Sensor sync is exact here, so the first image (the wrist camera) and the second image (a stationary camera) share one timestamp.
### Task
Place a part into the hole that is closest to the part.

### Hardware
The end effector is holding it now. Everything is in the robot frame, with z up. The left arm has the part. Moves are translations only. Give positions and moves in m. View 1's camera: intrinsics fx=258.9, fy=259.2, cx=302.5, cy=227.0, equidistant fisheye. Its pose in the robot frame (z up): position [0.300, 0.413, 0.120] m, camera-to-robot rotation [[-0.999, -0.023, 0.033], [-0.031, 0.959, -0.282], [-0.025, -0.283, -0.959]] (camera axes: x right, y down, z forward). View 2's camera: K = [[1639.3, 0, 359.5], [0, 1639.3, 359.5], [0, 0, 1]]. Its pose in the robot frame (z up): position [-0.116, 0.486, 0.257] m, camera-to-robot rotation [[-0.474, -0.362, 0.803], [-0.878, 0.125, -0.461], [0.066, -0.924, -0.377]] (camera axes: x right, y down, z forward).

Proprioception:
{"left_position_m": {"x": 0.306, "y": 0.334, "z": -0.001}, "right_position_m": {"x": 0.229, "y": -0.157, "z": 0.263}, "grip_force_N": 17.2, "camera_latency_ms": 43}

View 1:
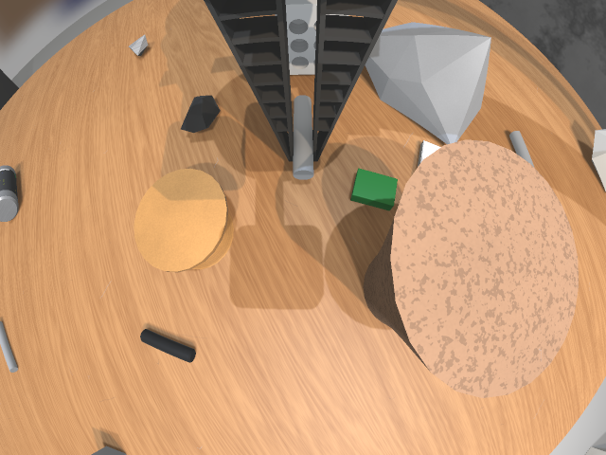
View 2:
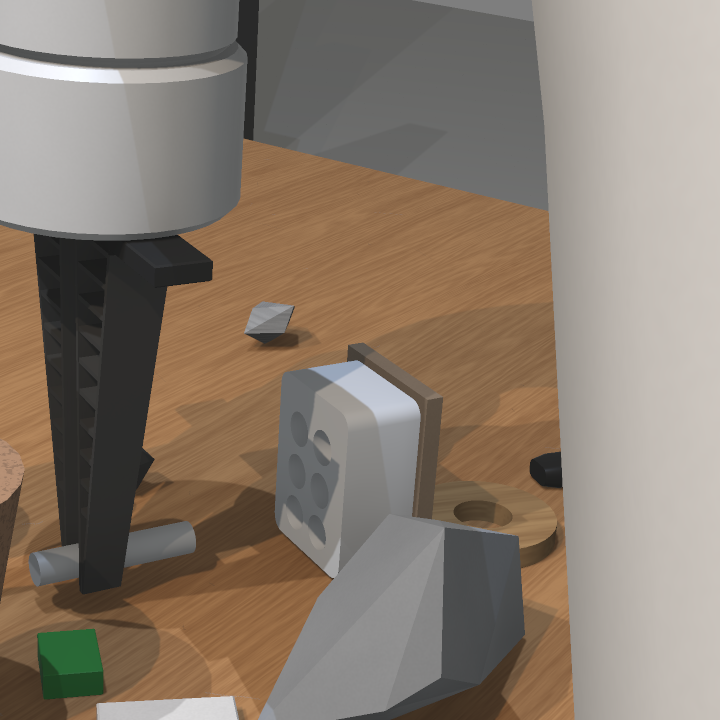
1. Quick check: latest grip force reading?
17.2 N
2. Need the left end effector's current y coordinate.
0.334
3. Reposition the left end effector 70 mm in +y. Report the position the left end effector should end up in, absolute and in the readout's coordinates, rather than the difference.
{"x": 0.306, "y": 0.404, "z": -0.001}
